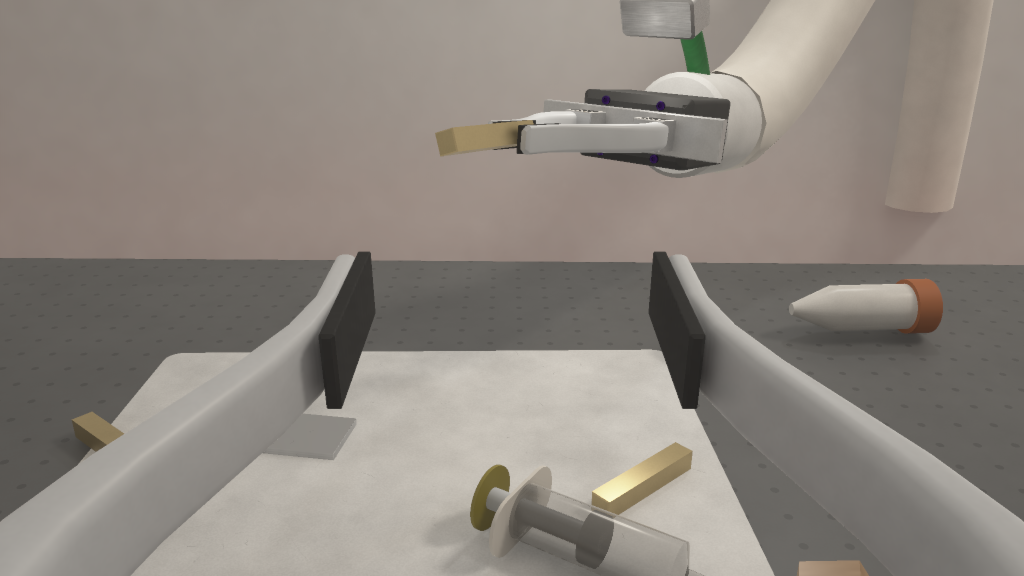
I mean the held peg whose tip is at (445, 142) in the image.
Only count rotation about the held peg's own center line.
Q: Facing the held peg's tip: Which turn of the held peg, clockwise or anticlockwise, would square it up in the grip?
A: Clockwise
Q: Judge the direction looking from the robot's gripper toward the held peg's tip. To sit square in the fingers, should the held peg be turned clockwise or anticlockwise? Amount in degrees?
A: 19° anticlockwise
